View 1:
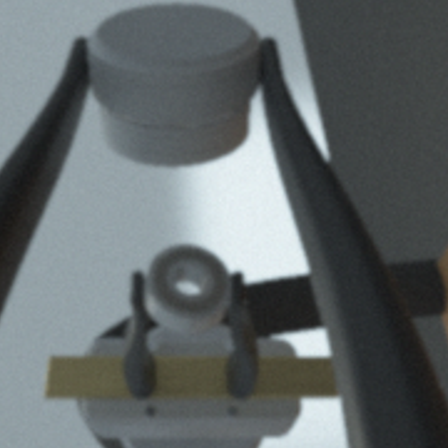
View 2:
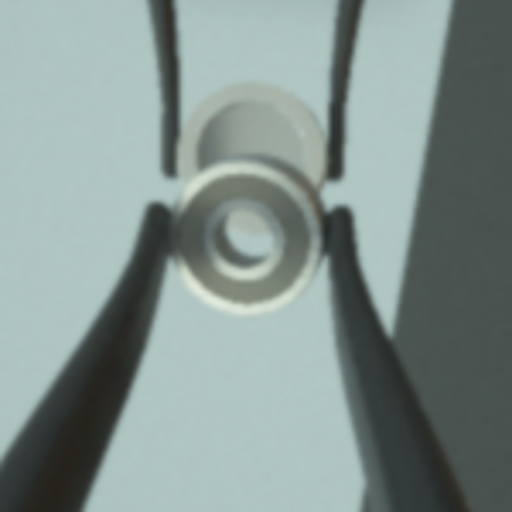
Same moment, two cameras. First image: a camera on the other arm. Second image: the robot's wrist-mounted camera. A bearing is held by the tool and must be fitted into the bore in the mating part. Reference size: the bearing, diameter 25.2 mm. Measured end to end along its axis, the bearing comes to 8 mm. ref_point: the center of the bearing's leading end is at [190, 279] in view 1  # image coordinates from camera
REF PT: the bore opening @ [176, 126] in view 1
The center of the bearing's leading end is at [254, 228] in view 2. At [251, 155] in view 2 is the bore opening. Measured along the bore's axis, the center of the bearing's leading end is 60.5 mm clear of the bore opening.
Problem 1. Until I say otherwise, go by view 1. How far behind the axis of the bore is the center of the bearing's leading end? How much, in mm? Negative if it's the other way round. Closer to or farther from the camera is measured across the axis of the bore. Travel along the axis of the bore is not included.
16.7
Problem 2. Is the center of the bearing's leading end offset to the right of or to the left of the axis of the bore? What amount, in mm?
Right, 3.3 mm
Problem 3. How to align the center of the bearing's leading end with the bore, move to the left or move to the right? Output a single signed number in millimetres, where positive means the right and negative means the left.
-3.3
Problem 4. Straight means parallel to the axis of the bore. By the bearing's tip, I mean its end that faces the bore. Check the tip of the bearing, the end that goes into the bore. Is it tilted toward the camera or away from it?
Toward the camera
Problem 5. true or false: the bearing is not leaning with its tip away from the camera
true
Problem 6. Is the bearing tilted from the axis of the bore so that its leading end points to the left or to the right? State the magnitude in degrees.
Right, 10°
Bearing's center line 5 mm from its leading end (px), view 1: [187, 289]
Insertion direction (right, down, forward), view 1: [0.00, -0.90, -0.43]
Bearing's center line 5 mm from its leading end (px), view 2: [247, 235]
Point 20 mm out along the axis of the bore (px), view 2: [248, 148]
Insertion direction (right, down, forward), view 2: [0.01, -0.01, 1.00]
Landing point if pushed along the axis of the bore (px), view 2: [262, 228]
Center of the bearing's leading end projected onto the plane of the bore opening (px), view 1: [189, 93]
